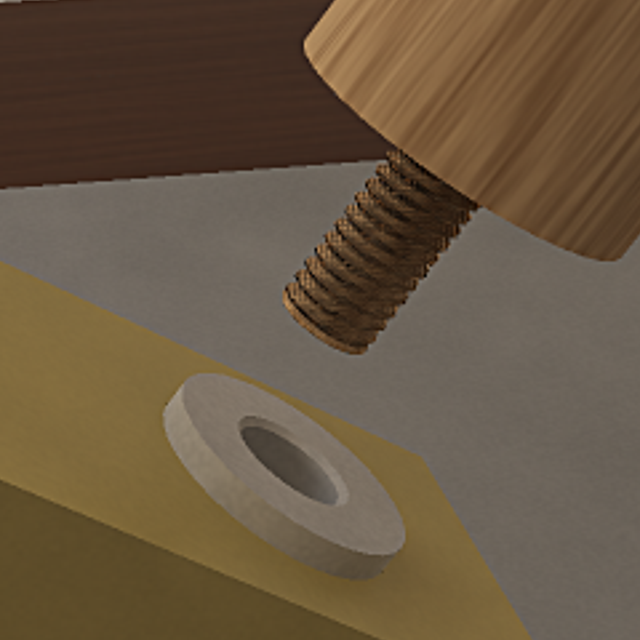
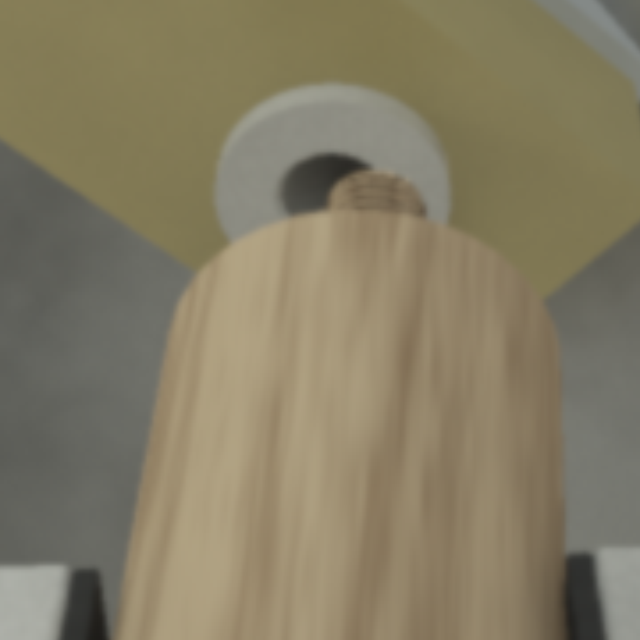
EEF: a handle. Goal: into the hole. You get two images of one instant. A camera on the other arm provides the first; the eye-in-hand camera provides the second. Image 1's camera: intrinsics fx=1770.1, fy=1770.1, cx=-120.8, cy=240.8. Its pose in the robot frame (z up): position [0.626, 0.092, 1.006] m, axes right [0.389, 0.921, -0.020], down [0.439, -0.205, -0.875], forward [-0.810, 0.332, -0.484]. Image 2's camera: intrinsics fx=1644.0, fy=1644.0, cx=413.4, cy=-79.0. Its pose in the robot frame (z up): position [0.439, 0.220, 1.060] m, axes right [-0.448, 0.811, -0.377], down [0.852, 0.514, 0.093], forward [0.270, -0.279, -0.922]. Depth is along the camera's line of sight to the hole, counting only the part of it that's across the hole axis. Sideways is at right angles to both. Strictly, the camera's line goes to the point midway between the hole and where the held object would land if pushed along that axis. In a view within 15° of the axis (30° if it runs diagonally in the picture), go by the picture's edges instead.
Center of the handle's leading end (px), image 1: (322, 323)
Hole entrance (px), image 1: (293, 460)
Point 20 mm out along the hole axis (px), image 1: (422, 297)
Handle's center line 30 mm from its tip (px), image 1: (518, 69)
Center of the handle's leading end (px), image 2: (376, 208)
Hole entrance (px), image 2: (332, 199)
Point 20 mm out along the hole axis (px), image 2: (323, 329)
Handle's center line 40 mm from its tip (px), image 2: (350, 535)
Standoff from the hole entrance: 11 mm
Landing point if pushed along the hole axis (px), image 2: (378, 145)
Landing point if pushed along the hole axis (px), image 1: (259, 405)

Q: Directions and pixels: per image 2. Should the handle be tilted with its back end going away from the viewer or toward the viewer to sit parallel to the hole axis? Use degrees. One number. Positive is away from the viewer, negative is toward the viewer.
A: -1

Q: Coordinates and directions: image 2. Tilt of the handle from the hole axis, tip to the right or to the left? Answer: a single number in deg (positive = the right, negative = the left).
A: 2

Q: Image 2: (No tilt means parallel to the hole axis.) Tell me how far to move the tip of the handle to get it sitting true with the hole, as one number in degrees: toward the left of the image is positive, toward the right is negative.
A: 2°

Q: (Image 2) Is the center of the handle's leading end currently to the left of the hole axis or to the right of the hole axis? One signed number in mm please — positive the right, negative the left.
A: 4

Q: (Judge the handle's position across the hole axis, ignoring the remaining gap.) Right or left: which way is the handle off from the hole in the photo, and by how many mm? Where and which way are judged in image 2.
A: Right, 4 mm

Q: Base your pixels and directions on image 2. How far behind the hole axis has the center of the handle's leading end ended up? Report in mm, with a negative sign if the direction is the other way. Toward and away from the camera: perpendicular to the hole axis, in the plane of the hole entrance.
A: -7

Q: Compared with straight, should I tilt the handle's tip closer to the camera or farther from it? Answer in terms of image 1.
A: Closer to the camera.

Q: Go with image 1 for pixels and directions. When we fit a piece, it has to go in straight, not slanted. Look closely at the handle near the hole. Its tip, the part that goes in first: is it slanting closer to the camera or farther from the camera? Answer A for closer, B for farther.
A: B
